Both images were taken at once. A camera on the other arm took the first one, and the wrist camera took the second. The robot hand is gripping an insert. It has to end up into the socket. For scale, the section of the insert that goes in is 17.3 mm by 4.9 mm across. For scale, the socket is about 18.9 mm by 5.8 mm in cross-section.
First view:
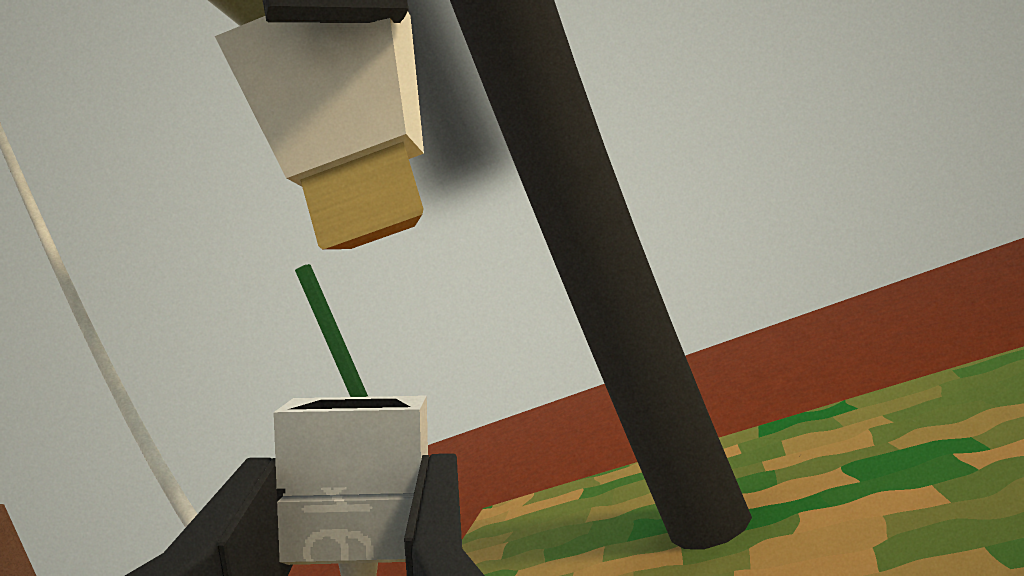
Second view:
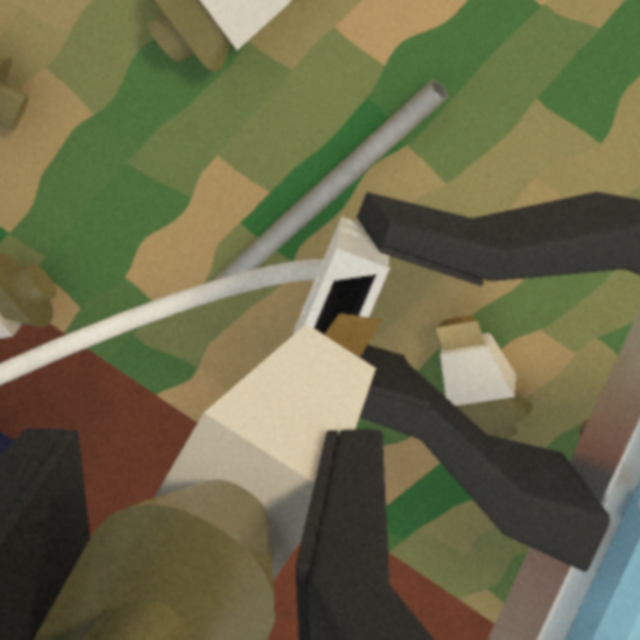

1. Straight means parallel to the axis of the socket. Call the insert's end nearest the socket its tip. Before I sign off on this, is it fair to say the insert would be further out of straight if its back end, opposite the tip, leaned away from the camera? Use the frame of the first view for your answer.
Yes
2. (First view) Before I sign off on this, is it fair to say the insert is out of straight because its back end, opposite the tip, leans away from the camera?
Yes
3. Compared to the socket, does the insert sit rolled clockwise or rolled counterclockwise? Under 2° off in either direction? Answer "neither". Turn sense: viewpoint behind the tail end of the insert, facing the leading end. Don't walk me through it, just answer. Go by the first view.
clockwise
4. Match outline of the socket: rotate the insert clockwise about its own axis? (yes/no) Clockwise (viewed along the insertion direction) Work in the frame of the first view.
no
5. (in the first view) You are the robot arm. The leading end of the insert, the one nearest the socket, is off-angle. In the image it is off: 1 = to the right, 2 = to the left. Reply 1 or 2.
1
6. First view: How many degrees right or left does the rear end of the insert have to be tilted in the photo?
13° right.
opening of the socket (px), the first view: (353, 403)
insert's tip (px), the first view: (377, 235)
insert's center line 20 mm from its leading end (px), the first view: (344, 118)
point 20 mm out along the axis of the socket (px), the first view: (349, 275)
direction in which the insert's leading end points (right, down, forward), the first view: [0.30, 0.94, -0.14]
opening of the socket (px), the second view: (336, 322)
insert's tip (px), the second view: (336, 355)
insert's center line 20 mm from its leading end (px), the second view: (274, 448)
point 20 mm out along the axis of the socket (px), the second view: (330, 369)
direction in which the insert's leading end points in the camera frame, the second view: [0.20, -0.33, 0.92]
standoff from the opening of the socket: 26.2 mm
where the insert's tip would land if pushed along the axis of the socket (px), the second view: (342, 295)
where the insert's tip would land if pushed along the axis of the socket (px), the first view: (382, 401)
